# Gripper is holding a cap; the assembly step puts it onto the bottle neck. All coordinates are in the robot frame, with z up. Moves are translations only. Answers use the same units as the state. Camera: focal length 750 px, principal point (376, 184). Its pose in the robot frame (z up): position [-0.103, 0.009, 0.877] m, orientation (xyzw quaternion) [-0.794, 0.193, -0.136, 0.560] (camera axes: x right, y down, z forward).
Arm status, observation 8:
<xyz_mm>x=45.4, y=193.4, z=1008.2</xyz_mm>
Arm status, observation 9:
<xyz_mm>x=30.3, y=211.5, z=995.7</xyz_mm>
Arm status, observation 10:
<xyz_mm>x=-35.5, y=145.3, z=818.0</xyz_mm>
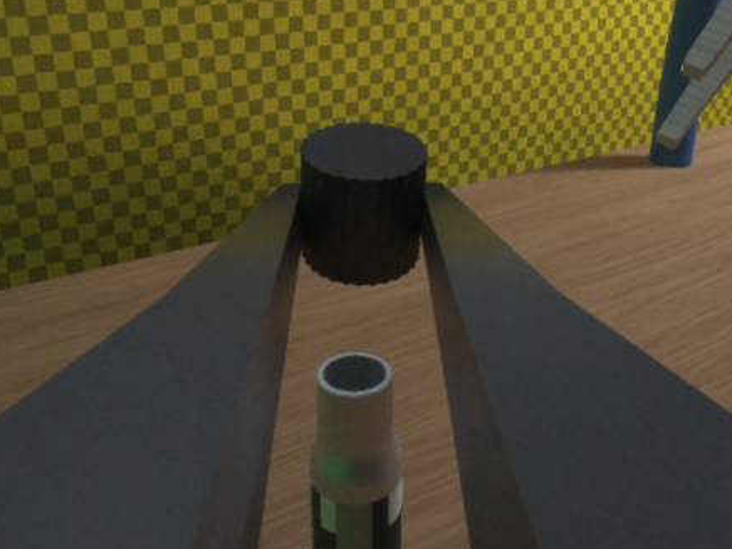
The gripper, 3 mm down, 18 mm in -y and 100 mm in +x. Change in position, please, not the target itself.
x=100.0, y=-18.0, z=-3.0
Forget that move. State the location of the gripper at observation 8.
x=45.4, y=193.4, z=1008.2
